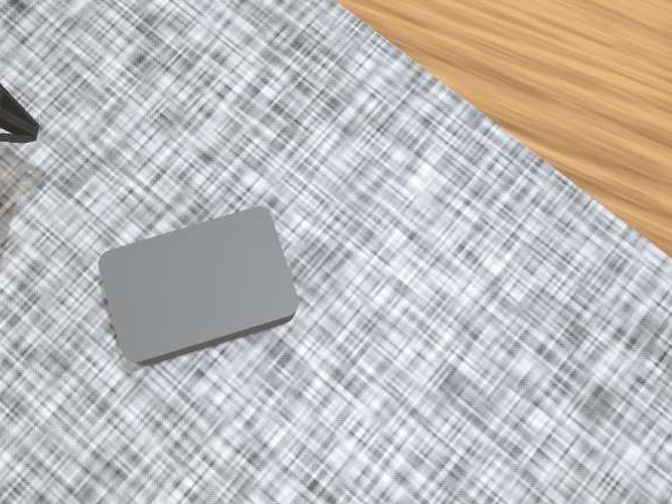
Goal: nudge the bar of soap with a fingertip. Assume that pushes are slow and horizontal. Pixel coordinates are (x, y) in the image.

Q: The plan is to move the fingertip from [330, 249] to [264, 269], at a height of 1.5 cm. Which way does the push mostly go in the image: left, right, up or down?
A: left

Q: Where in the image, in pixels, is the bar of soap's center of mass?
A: [200, 287]

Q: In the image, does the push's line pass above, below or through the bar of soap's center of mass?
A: Through it

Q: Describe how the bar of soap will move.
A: It slides along with almost no turn.
